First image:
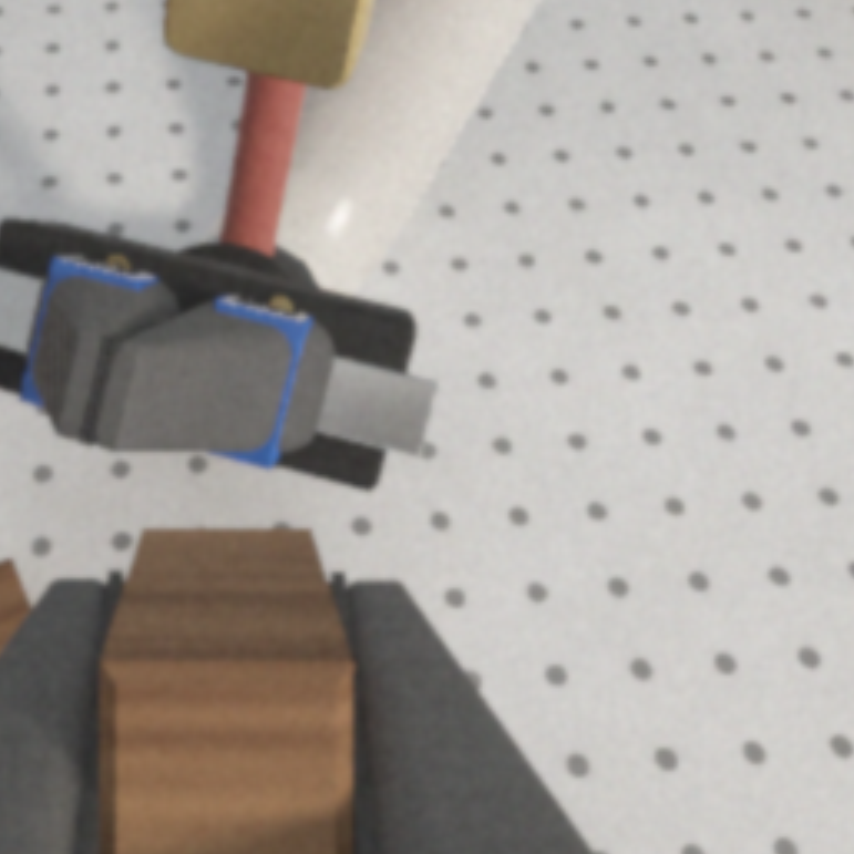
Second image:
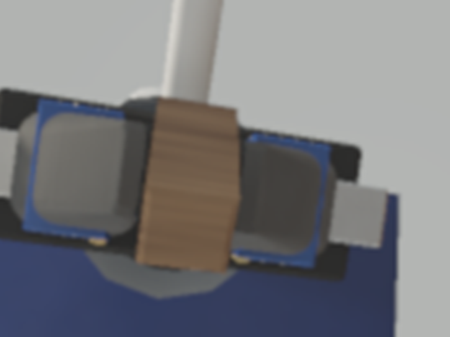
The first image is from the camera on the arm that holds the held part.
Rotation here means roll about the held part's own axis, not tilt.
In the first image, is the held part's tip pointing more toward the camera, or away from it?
Away
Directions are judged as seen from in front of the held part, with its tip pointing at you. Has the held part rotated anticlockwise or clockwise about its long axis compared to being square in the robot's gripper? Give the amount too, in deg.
0.0°
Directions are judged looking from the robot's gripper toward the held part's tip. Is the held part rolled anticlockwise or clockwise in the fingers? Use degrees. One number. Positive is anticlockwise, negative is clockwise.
0.0
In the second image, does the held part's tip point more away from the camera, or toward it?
Toward
